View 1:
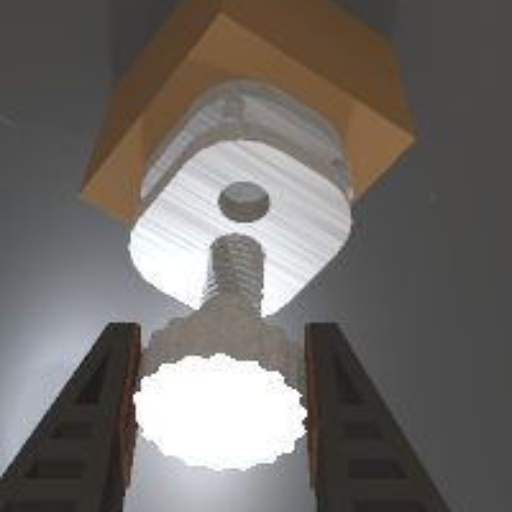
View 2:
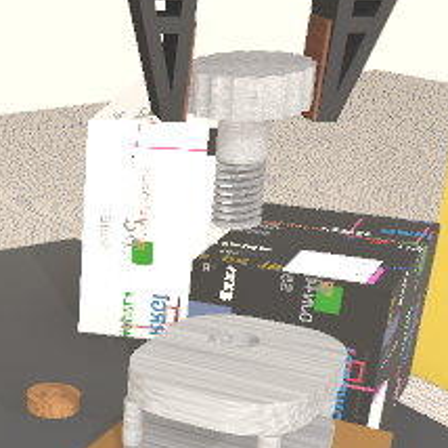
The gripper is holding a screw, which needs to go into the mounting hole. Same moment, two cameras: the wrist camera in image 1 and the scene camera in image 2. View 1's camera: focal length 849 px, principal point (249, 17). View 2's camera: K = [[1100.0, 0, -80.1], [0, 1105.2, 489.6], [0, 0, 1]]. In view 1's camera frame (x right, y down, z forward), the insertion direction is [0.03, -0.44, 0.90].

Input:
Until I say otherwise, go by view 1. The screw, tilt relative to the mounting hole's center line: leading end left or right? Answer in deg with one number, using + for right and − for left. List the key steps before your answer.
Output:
Leading end at (237, 254)
30 mm back along its center line: (223, 381)
If it were straight, that would be at (230, 376)
The difference has a component of 7.1 px left
At about 5.89 px/mm, that's 7.1 / 5.89 = 1.2 mm
Its tail end leans asin(1.2 / 30) = 2° that way, so its leading end points right
Answer: 2
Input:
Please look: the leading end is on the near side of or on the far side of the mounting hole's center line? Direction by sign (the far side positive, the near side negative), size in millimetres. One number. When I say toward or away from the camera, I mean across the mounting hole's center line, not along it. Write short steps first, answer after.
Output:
View 1: leading end at (237, 254), mounting hole at (244, 202)
View 2: leading end at (235, 222), mounting hole at (233, 339)
Let g be the gap along the axis, d the offset away from view 1's camera, and s the offset to the right in view 1
s ≈ -0.9 mm
In view 1 it looks 10.2 mm out along the axis: 0.62 g + 0.78 d = 10.2
In view 2 it looks 27.8 mm out along the axis: 0.93 g - 0.36 d + 0.08 s = 27.8
Solving: g = 26.8 mm, d = -8.2 mm
Answer: -8.2
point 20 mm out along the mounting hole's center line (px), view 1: (241, 262)
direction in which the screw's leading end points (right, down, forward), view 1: [0.07, -0.48, 0.88]
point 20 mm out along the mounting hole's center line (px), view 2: (243, 260)
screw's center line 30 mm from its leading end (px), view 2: (246, 93)
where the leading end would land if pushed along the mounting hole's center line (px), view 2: (224, 327)
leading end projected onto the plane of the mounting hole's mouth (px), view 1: (241, 173)
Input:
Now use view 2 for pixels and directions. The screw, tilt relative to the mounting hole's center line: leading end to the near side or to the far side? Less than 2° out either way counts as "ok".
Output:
far side
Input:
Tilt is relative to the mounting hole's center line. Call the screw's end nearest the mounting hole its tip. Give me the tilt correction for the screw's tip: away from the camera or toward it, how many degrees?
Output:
Toward the camera, 3°
